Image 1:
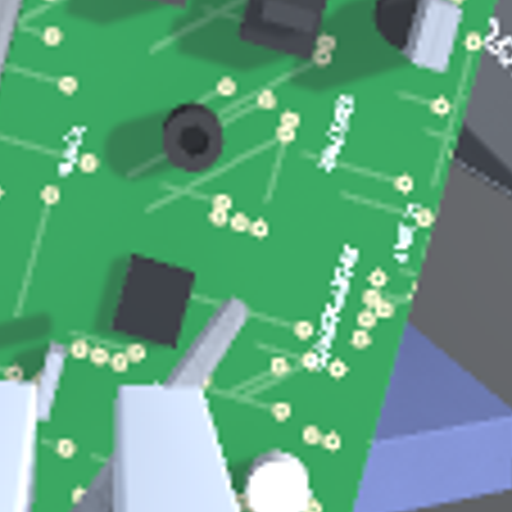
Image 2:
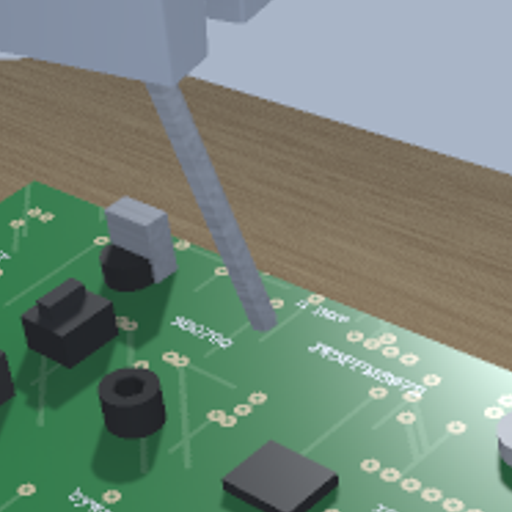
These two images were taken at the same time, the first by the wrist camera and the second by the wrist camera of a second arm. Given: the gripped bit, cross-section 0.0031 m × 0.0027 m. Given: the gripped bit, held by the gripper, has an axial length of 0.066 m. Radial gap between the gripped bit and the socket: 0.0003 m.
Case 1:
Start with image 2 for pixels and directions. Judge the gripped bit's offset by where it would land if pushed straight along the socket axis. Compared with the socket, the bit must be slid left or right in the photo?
Left

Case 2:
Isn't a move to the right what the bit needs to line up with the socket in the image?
No

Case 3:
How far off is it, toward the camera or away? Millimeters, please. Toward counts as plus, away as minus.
+5.2 mm

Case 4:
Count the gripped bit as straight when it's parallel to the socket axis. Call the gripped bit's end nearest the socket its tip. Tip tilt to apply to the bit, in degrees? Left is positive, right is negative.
+10°

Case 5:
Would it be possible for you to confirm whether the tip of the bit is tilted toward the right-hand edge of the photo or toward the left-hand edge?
It is tilted toward the right-hand edge.

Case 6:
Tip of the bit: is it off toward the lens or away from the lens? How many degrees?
Away from the lens, 12°
